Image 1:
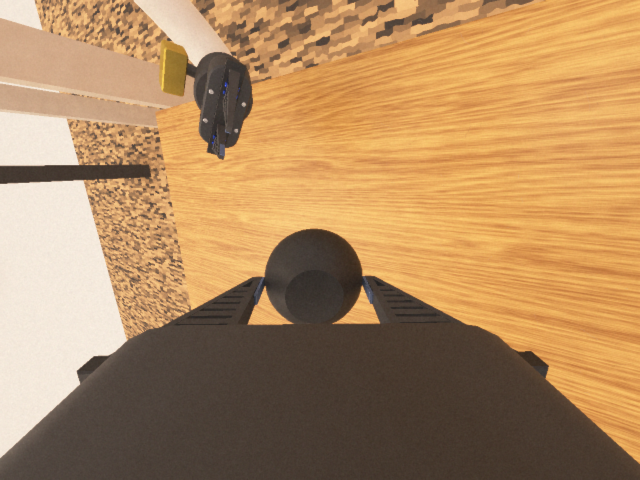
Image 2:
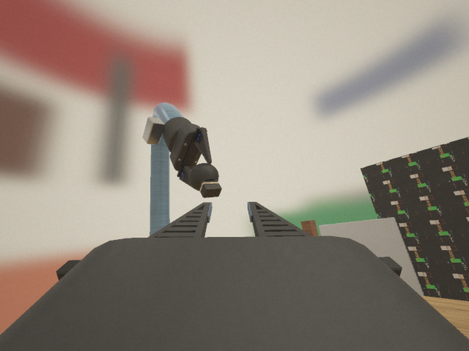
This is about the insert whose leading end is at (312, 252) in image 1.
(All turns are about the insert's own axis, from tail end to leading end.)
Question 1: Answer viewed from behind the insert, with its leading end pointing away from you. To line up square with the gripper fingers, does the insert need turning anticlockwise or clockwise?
Anticlockwise
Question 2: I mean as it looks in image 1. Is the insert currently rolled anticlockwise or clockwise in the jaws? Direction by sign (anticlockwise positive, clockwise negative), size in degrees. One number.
-8.4
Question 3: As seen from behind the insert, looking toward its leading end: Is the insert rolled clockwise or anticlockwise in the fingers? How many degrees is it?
Clockwise, 8.4 degrees
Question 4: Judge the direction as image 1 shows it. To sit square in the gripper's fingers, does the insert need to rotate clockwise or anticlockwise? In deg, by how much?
Anticlockwise, 8.4 degrees
